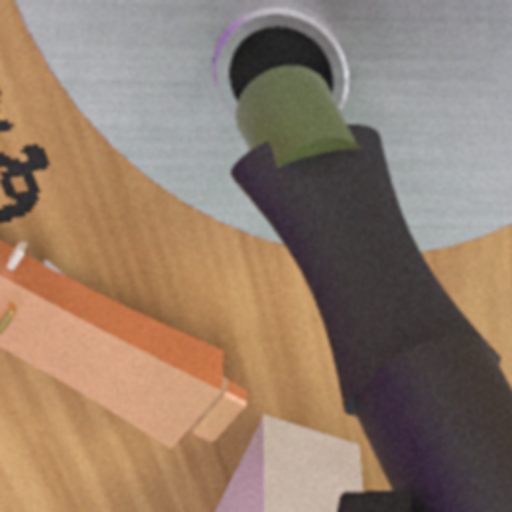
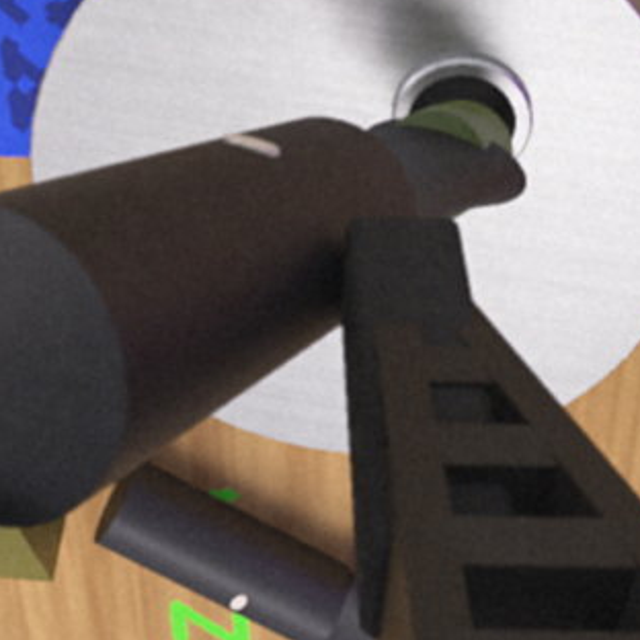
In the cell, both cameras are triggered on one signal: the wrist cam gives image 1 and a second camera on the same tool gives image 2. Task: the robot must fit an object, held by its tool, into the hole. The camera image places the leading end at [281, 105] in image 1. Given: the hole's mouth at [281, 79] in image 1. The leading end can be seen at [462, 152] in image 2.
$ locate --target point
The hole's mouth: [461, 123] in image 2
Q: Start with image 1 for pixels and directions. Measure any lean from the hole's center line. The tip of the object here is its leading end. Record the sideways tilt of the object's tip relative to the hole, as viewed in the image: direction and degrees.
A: Left, 21°
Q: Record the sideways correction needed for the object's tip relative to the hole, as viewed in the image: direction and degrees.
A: Right, 21°
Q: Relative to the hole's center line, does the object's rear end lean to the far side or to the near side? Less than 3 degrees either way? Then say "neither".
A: far side
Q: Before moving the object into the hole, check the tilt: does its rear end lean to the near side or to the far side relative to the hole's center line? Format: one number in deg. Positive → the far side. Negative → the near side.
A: 18
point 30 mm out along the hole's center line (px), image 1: [284, 234]
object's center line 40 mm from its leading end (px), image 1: [442, 420]
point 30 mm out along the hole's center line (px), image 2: [463, 301]
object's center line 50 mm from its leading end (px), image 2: [229, 256]
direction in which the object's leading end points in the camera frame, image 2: [0.44, -0.13, 0.89]
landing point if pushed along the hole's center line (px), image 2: [462, 124]
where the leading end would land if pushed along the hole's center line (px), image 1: [280, 79]
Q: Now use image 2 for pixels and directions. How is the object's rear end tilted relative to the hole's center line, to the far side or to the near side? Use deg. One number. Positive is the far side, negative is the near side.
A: -22
